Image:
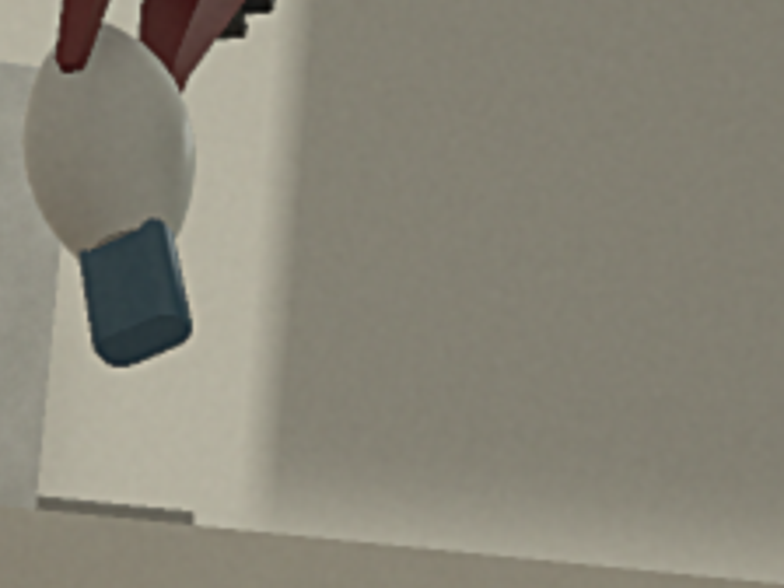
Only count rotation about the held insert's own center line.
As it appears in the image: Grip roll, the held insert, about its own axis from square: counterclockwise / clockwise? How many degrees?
Counterclockwise, 8°

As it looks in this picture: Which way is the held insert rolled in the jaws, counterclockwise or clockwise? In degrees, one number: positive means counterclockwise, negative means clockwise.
8

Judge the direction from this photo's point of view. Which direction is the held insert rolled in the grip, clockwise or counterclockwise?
Counterclockwise

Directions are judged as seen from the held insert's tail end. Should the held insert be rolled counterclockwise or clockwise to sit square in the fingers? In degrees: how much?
Counterclockwise, 8°
